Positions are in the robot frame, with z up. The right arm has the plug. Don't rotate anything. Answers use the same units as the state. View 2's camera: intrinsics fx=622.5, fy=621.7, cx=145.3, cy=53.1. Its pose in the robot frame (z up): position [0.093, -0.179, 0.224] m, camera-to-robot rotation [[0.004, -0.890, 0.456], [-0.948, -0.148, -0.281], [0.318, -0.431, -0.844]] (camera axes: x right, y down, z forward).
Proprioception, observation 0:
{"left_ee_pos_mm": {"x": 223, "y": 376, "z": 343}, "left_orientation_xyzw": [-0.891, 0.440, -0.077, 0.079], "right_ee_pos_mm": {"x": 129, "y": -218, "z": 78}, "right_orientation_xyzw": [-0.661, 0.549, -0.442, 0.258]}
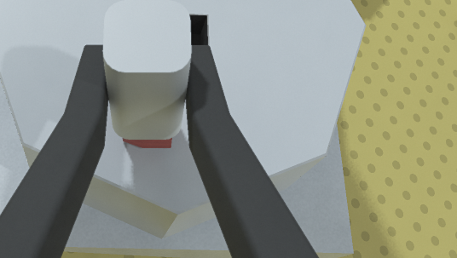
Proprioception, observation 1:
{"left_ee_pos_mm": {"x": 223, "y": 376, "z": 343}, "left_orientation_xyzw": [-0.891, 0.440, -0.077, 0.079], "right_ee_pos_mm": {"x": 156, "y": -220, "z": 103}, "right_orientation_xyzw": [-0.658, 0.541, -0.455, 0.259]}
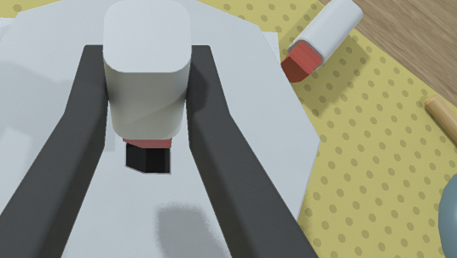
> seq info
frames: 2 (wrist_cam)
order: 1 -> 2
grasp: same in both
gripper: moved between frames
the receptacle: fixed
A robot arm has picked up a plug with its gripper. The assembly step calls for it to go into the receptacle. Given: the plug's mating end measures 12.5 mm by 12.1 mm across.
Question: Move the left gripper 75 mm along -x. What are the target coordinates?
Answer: {"x": 148, "y": 376, "z": 343}

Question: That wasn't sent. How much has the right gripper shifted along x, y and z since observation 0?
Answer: {"x": 27, "y": -2, "z": 25}
